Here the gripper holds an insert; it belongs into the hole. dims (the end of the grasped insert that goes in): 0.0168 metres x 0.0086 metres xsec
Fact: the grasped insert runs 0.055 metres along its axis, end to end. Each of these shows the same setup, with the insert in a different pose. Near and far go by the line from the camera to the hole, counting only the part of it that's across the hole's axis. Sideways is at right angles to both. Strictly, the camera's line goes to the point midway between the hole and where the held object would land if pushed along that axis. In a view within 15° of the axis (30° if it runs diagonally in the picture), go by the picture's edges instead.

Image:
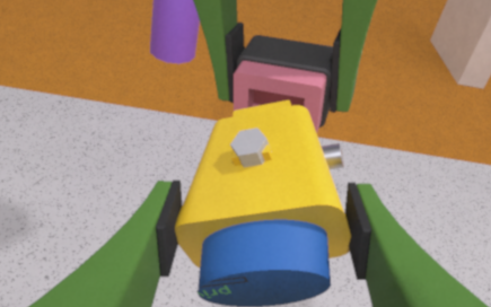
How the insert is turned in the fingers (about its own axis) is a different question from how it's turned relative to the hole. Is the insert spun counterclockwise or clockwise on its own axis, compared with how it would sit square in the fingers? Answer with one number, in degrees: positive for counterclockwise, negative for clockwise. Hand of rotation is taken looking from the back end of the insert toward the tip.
16

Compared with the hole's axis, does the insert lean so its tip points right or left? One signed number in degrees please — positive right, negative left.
-18

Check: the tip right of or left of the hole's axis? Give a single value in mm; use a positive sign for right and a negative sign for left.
-2

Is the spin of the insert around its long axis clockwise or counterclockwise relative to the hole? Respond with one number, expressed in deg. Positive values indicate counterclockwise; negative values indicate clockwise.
16

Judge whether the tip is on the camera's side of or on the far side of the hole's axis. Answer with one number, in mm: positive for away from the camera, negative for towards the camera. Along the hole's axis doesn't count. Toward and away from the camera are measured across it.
-2
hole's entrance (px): (275, 106)
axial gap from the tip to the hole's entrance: 9 mm

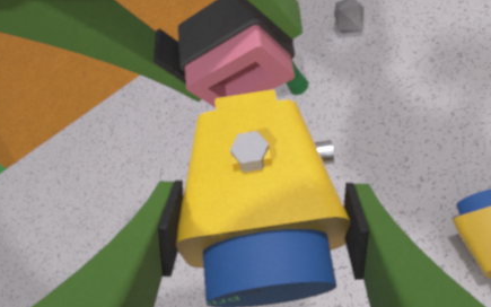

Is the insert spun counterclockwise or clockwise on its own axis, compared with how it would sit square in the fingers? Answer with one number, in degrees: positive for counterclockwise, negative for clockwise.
6

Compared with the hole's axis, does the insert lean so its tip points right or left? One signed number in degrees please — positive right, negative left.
0

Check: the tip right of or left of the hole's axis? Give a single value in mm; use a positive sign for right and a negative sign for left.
1

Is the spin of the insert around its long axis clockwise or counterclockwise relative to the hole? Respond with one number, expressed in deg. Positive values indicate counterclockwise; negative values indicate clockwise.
-29

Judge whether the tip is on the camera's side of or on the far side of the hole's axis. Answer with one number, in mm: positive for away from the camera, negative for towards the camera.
-2
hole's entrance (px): (240, 82)
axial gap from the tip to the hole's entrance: 9 mm

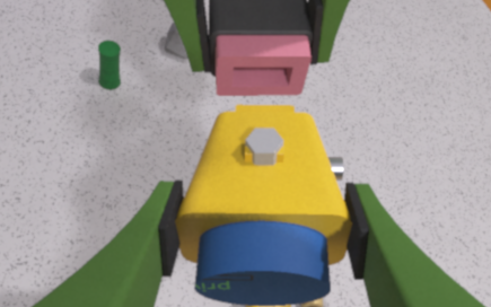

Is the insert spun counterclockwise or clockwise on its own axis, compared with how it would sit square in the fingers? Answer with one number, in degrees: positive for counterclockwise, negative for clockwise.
0

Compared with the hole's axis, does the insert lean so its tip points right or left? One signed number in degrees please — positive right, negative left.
5

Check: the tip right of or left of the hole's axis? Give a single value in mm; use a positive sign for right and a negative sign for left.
0

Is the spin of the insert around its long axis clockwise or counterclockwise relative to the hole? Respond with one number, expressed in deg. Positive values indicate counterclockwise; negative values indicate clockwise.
5

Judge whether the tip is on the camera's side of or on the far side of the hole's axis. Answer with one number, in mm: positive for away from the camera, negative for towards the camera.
2
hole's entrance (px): (262, 77)
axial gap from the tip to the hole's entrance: 12 mm

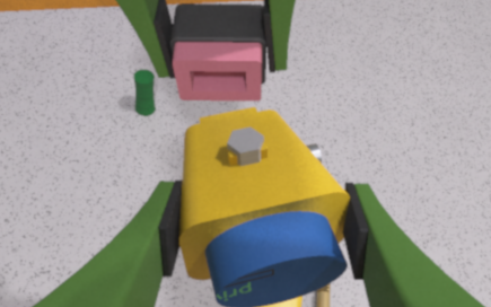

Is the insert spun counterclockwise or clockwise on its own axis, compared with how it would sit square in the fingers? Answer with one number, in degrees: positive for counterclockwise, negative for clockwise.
1

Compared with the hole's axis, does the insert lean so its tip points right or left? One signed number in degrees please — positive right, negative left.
-15

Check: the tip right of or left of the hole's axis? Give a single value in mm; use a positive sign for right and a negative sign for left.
4

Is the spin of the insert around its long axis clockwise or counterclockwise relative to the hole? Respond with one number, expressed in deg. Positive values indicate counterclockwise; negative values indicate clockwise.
0

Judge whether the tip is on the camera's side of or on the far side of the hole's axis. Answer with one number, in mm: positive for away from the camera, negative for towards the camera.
-4
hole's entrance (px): (218, 81)
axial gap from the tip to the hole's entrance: 19 mm

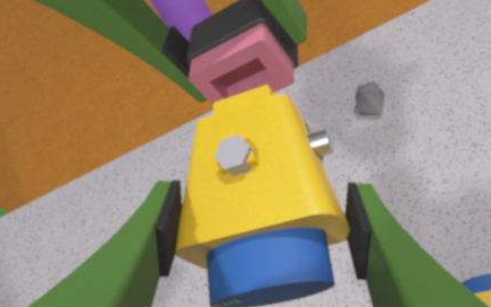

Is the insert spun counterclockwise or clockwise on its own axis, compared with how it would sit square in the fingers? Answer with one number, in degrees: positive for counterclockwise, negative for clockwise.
22

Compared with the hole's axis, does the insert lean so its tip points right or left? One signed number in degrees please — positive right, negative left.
-8

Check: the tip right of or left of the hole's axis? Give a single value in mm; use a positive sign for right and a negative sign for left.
2

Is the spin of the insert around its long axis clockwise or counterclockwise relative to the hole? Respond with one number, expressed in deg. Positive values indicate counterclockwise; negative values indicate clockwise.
-10

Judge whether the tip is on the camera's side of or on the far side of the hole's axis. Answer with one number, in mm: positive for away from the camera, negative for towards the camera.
-4
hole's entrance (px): (241, 80)
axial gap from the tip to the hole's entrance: 13 mm

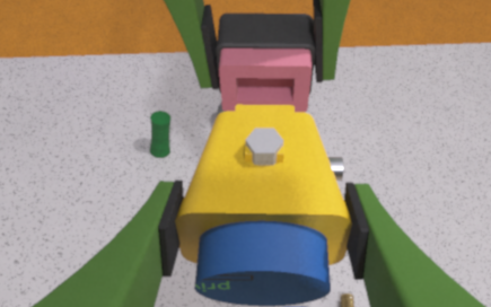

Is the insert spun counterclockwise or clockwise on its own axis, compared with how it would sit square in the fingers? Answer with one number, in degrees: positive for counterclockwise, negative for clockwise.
0

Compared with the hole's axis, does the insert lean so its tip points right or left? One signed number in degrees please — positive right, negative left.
0

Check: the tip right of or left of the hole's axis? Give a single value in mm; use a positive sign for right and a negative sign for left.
0

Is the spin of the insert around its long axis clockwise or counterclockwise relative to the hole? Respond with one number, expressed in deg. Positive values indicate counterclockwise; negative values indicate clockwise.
0

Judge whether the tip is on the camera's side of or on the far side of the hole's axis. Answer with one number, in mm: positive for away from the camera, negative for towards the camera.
0
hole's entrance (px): (265, 89)
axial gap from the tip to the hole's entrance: 11 mm

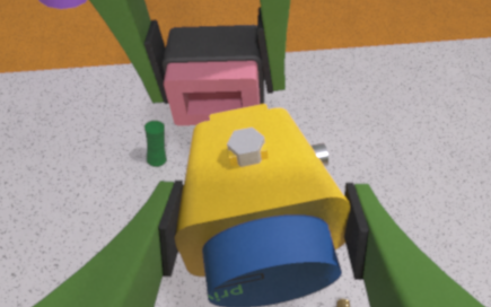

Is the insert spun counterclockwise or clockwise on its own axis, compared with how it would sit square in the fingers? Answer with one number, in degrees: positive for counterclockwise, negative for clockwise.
6

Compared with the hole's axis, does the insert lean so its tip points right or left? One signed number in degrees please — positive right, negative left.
-10

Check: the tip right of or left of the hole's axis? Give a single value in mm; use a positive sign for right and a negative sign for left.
8

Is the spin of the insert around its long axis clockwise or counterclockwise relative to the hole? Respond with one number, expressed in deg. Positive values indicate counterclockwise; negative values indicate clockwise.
3

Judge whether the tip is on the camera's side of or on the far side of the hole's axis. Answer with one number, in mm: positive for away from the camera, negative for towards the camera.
-1
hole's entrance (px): (213, 103)
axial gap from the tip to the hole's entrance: 7 mm

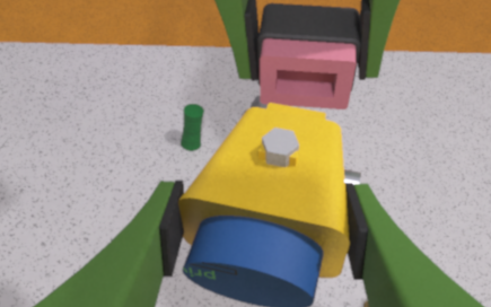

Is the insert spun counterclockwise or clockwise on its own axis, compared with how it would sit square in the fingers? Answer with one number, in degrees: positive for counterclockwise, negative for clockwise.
0

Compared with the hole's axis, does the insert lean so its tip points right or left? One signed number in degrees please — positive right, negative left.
9

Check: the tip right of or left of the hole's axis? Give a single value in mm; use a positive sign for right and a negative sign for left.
-2

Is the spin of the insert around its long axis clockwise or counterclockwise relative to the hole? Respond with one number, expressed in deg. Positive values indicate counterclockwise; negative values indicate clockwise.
0

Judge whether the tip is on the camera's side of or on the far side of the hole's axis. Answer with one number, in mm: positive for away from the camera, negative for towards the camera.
4
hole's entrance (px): (305, 83)
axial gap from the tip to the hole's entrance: 10 mm
